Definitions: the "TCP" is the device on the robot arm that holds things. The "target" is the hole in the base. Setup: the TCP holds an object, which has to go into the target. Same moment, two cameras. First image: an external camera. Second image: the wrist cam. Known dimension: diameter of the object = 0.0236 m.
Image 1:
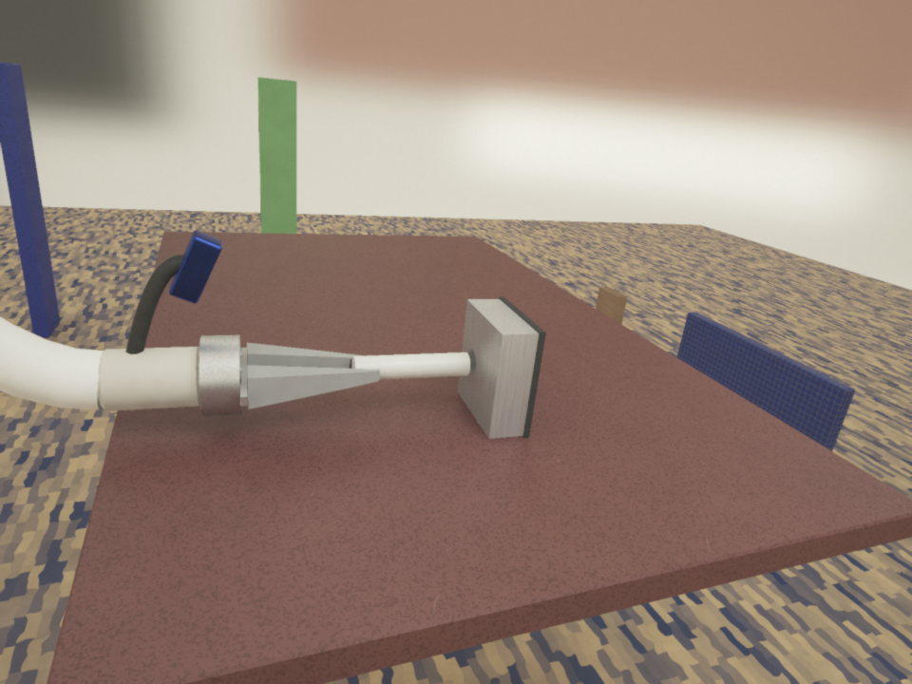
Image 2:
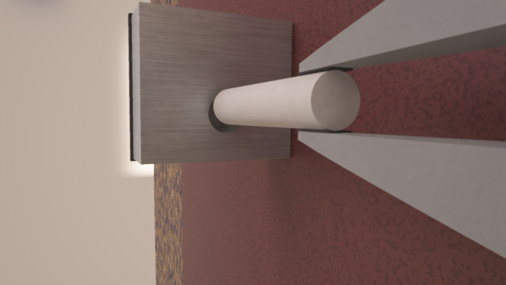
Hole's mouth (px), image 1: (471, 361)
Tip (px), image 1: (466, 364)
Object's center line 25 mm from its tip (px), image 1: (443, 364)
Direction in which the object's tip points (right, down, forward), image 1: [0.95, -0.03, 0.32]
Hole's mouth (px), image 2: (226, 114)
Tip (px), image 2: (230, 106)
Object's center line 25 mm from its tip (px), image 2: (245, 105)
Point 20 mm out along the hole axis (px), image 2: (237, 113)
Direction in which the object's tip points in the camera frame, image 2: [-0.42, -0.06, 0.91]
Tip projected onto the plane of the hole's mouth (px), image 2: (226, 106)
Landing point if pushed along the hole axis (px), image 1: (473, 363)
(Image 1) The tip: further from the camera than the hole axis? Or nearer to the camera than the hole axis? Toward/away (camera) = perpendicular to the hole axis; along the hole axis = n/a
Nearer
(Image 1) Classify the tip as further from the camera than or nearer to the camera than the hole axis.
Nearer
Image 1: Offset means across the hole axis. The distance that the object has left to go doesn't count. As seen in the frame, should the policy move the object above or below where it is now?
Above
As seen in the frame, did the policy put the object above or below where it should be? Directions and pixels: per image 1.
Below
